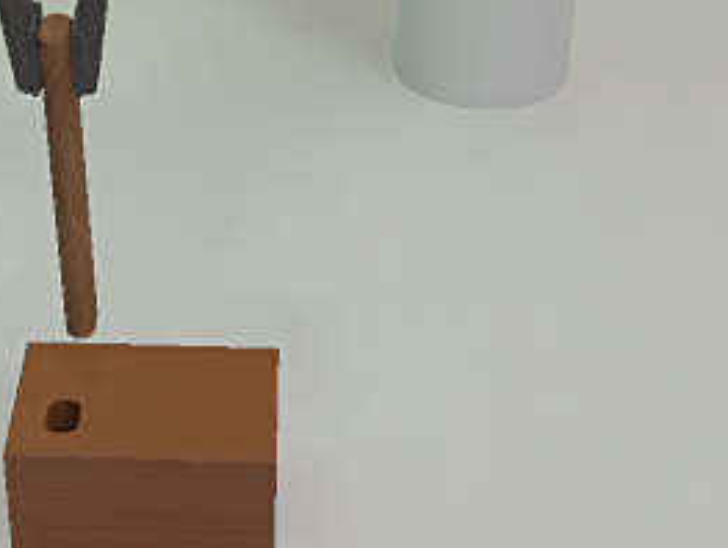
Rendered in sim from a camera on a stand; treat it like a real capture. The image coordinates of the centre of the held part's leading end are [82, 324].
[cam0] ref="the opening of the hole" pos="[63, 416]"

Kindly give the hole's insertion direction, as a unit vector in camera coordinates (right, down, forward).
[-0.04, 0.76, 0.65]

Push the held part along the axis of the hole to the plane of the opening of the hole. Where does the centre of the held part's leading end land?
[86, 389]

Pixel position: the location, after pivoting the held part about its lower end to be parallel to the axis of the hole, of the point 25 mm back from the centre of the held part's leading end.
[77, 236]

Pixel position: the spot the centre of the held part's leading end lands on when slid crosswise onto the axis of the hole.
[59, 350]

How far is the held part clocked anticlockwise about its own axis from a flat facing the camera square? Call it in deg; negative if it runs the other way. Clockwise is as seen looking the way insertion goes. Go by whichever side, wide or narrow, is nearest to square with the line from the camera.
-7

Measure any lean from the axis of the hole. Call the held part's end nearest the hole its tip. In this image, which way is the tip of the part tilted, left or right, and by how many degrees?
Right, 2 degrees

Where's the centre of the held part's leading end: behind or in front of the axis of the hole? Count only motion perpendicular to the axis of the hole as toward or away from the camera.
behind

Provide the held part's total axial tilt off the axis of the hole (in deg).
3
